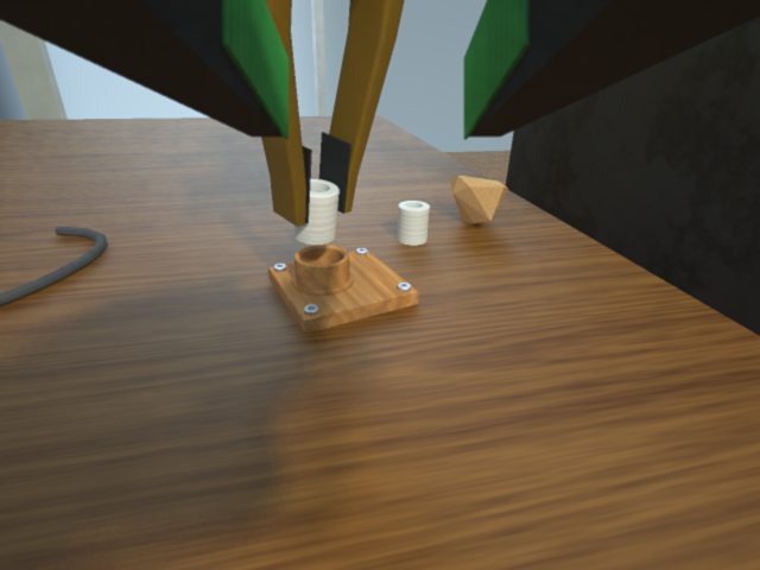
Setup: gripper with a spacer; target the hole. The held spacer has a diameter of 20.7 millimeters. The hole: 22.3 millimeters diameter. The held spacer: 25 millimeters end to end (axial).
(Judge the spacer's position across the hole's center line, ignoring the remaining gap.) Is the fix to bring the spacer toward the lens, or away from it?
Away from the lens, 2.5 mm.

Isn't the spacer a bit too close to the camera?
Yes

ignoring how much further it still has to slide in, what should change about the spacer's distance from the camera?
make it farther

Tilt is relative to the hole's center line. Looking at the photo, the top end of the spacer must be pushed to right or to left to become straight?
left

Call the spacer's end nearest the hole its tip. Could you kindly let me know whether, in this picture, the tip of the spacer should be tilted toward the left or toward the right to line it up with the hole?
The tip should be tilted toward the right.

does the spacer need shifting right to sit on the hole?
yes

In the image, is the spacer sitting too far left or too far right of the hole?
Left

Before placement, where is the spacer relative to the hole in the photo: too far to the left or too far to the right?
It's too far to the left.

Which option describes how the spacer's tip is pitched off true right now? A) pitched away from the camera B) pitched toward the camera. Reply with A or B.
A

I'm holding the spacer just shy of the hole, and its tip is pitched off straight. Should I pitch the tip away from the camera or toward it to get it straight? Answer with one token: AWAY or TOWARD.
TOWARD
